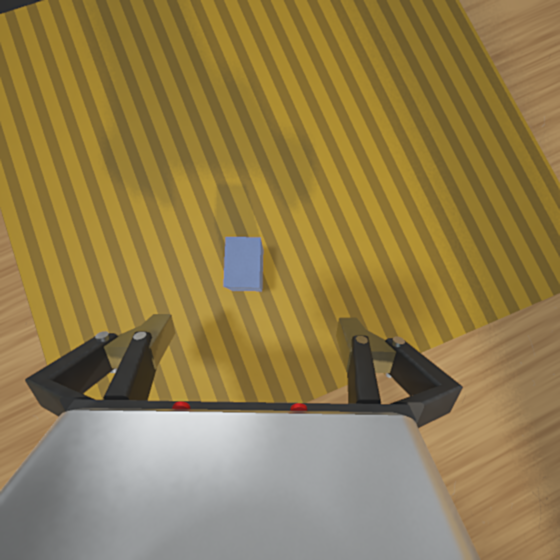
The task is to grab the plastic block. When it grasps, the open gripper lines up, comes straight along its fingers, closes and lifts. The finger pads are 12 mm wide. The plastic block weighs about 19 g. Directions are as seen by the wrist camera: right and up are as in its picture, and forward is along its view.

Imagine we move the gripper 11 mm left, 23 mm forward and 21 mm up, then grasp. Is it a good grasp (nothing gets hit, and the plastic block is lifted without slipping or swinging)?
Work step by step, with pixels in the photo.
Open fingertips: (169, 279) and (308, 282)
Their height above the table: 40 mm
Way in: clear.
Between the pads: nothing. They close 6 mm short of it.
Answer: No

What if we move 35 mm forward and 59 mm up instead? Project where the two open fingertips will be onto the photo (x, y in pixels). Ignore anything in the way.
(196, 218) and (325, 221)

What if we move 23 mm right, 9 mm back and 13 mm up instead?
(216, 298) and (392, 301)

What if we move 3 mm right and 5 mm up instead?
(179, 314) and (343, 317)

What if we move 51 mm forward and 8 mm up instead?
(204, 299) and (320, 302)

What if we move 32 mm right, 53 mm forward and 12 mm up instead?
(251, 293) and (366, 296)

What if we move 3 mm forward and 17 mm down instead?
(176, 357) and (335, 360)

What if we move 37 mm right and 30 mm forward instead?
(255, 315) and (387, 318)
